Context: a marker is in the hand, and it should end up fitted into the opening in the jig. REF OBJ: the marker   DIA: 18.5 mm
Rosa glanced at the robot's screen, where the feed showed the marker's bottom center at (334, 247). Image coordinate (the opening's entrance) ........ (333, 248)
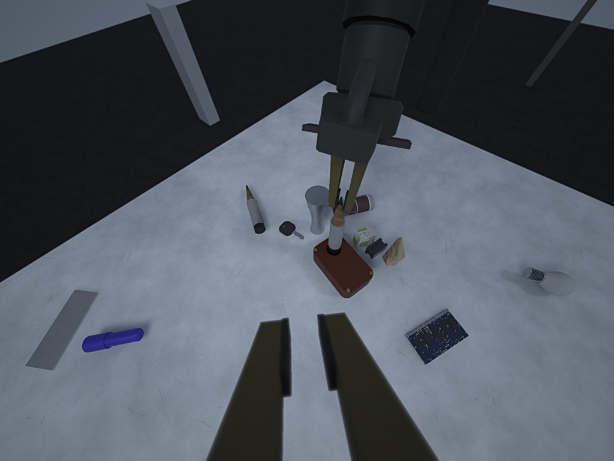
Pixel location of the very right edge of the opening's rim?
(341, 250)
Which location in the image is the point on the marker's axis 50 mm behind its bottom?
(336, 228)
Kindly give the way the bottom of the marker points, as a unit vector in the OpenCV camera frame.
[0.02, 0.57, 0.82]
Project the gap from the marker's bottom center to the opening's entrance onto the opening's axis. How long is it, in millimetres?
Hard to tell from this far: probably 0 to 31 mm. A closer look would settle it.
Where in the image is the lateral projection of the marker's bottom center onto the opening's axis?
(333, 248)
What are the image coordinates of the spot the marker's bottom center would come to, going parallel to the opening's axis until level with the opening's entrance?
(334, 248)
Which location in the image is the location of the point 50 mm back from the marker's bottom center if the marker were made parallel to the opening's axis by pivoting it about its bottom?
(336, 230)
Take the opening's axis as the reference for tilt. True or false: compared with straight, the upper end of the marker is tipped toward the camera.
False
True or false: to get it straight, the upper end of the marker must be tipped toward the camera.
True
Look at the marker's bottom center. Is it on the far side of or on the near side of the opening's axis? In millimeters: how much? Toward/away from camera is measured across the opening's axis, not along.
far side, 1.5 mm
